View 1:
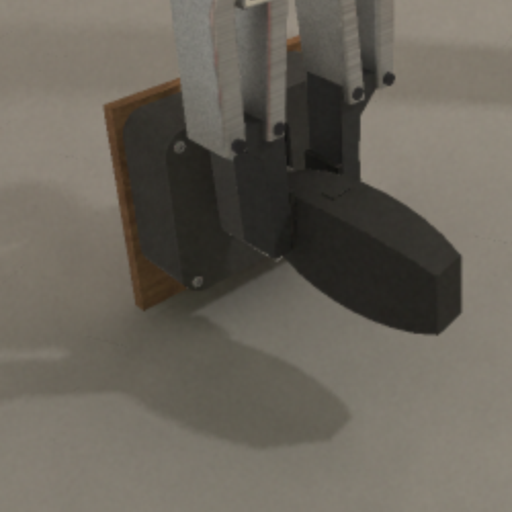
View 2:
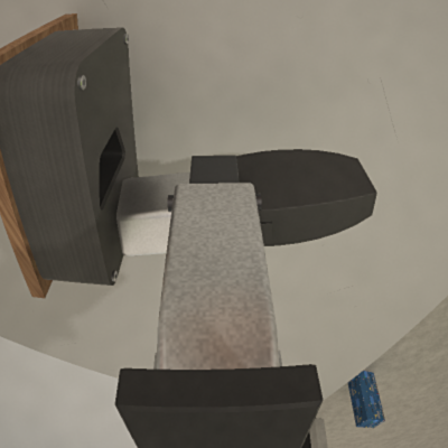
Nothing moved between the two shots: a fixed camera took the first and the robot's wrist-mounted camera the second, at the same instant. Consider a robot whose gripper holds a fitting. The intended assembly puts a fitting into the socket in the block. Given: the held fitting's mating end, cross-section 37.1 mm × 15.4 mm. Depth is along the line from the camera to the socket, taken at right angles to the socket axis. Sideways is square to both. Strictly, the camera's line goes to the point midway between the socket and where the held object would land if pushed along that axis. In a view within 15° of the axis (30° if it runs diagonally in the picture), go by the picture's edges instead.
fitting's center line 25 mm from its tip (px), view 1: (279, 204)
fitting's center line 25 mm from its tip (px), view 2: (186, 204)
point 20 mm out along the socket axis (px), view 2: (164, 162)
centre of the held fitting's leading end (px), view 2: (123, 210)
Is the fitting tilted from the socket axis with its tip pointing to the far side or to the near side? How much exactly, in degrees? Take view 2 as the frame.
1° to the near side
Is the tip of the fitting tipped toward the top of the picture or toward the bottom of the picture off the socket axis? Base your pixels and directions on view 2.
down
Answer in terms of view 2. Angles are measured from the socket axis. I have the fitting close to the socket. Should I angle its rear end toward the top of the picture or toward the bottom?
Bottom
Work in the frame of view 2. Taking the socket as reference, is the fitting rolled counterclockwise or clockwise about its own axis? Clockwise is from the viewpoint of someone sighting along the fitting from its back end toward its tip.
counterclockwise
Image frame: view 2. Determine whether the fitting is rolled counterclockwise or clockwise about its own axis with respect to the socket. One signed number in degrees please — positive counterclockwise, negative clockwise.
5
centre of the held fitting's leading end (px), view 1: (230, 179)
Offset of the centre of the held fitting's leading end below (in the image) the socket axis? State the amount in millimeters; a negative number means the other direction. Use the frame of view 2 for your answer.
18.6
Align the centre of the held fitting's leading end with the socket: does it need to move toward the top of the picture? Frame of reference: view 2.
yes
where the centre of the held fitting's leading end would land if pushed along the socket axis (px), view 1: (226, 176)
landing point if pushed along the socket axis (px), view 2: (117, 210)
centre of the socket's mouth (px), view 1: (272, 160)
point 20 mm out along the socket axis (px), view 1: (306, 177)
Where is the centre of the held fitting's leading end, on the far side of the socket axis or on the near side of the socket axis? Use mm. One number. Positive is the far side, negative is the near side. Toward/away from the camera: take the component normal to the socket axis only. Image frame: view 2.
10.4
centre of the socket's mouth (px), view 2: (111, 161)
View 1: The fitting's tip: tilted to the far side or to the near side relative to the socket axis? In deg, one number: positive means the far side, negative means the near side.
-7
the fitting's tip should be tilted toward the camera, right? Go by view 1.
no
